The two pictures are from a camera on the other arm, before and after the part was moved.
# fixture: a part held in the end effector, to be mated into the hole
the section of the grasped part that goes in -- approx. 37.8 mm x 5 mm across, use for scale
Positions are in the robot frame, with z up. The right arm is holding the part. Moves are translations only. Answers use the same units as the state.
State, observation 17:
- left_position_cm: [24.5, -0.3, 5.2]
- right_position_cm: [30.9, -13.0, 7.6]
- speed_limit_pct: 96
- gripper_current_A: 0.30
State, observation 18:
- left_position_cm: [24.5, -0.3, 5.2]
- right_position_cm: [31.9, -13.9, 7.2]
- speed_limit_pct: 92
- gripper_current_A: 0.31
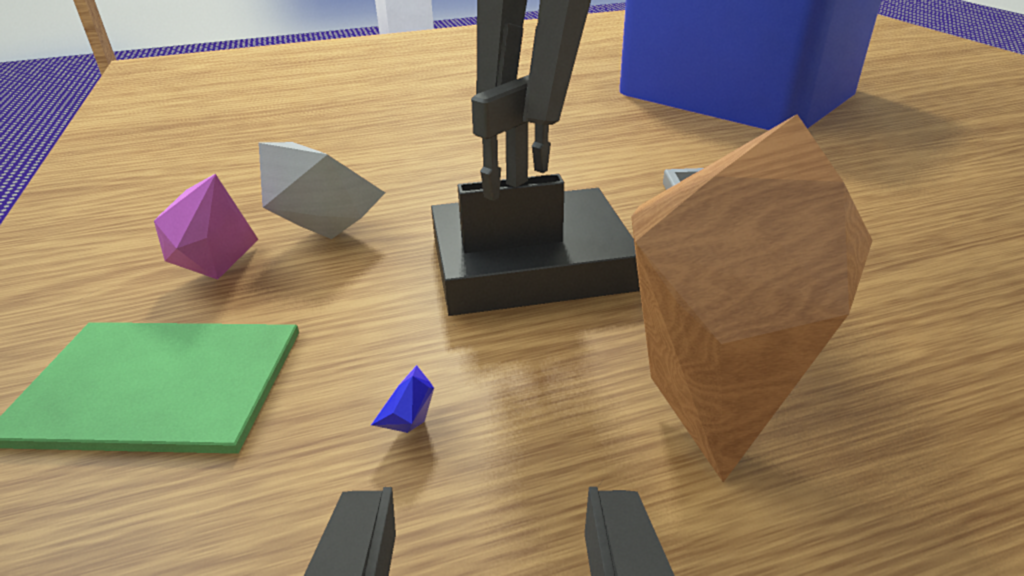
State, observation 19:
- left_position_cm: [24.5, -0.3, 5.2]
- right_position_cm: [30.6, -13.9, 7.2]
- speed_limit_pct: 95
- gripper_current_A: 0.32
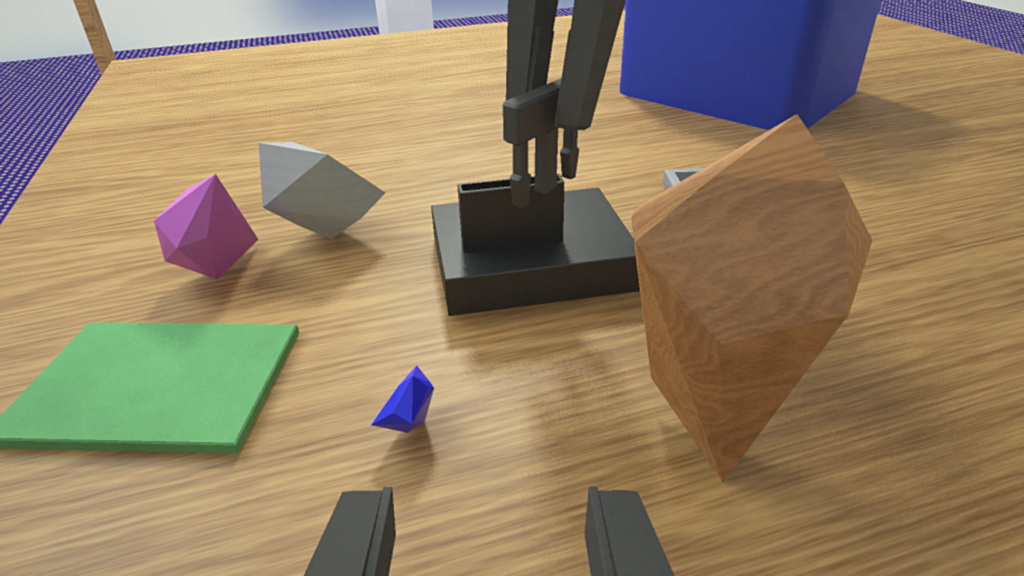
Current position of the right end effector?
[30.6, -13.9, 7.2]
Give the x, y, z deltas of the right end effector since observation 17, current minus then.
[-0.3, -0.9, -0.4]
